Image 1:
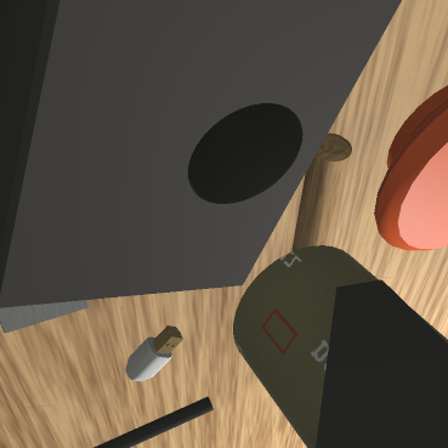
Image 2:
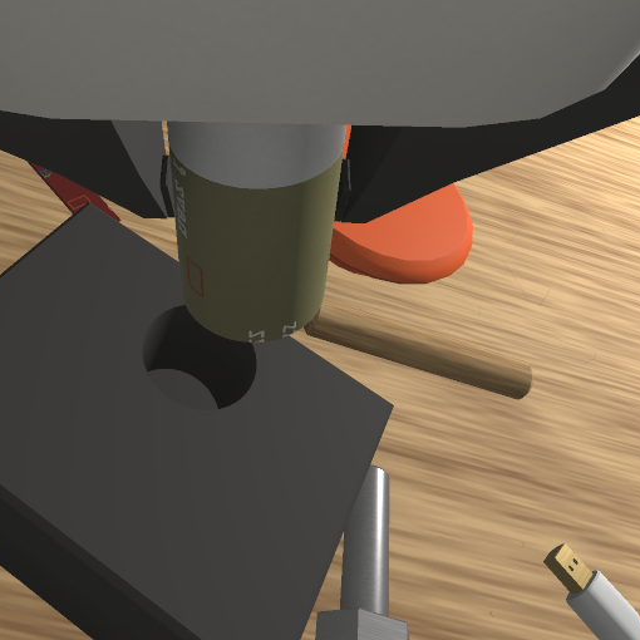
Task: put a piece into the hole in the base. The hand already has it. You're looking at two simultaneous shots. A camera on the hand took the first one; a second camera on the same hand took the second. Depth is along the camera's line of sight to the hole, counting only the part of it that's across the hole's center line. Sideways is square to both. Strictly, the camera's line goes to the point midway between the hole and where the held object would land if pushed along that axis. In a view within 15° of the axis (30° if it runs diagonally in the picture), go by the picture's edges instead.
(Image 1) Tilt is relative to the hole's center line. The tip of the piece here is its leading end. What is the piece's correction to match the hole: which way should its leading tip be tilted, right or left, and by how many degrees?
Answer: Right, 8.2 degrees

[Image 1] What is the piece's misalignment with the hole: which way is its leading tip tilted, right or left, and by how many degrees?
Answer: Left, 8.2 degrees

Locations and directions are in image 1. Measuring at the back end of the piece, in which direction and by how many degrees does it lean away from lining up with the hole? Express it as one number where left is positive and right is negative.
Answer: -8.2°

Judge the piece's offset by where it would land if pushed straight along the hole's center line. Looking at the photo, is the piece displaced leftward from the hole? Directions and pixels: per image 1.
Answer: Yes

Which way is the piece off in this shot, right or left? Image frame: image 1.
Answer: It's off to the left.

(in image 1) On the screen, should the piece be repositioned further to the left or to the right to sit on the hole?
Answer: It should be repositioned further to the right.

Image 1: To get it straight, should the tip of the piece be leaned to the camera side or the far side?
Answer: Lean it 15.5° to the camera side.
